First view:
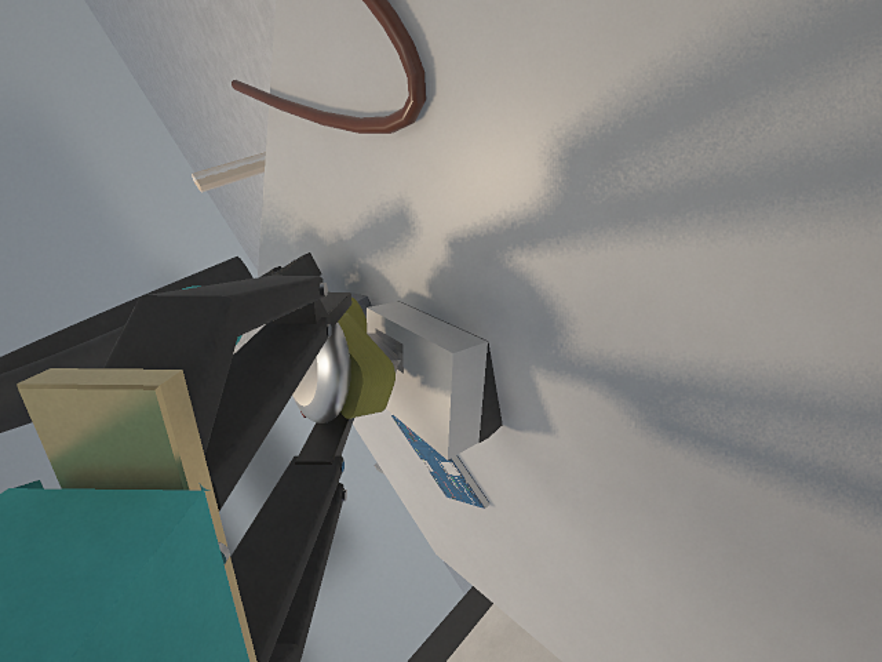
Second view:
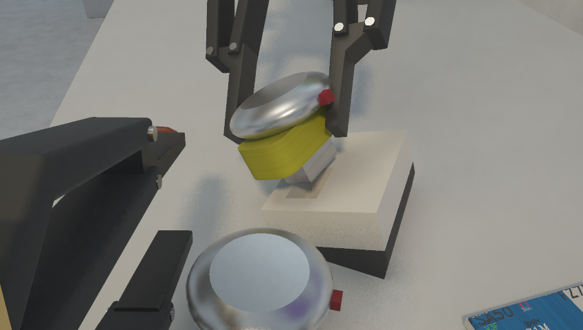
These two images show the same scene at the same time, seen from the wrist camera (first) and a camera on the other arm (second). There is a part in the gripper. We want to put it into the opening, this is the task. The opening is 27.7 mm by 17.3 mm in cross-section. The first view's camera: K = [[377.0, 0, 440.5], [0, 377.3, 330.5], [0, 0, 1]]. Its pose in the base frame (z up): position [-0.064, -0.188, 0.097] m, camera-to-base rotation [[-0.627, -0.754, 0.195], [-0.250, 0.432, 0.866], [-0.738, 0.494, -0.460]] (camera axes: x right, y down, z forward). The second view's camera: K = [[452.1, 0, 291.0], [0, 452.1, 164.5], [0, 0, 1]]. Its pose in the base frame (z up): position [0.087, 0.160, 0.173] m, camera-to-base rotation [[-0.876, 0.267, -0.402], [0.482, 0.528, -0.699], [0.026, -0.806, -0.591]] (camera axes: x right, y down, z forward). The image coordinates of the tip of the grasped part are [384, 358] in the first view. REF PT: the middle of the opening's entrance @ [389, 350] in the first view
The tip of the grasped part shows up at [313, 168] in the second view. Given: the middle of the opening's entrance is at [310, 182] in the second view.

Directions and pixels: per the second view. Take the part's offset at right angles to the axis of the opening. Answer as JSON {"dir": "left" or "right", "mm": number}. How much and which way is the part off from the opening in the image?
{"dir": "right", "mm": 3}
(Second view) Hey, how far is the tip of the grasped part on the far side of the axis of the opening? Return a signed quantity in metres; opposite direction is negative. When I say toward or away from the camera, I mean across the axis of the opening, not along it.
0.003
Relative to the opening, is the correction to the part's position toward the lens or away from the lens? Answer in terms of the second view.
Toward the lens
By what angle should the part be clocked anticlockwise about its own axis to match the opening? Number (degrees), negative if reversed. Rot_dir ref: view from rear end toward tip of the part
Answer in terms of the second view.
13
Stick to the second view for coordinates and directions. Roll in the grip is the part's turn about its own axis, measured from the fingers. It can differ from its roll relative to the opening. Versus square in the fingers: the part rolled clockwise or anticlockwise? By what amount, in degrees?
clockwise, 16°
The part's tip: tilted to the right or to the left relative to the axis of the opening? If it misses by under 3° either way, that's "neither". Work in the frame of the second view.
right
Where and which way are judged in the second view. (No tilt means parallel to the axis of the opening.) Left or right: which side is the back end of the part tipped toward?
Left
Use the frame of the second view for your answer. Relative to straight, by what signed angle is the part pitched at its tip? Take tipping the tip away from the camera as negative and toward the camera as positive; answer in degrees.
+6°
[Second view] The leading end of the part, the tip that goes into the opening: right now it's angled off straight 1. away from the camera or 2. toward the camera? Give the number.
2
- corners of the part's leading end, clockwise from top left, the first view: [376, 333], [400, 359], [392, 383], [369, 356]
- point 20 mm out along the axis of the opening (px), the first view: [356, 359]
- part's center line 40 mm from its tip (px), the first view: [312, 365]
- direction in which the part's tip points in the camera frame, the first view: [0.74, -0.03, 0.68]
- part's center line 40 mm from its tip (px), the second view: [278, 101]
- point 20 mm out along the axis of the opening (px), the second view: [300, 149]
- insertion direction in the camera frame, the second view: [0.26, 0.84, 0.47]
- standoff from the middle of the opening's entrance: 0.006 m
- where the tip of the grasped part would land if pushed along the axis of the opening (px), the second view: [315, 178]
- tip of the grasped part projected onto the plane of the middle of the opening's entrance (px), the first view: [393, 355]
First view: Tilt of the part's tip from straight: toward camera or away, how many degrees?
Away, 6°
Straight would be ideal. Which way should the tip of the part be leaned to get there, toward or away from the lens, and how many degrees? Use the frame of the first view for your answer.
Toward the lens, 6°
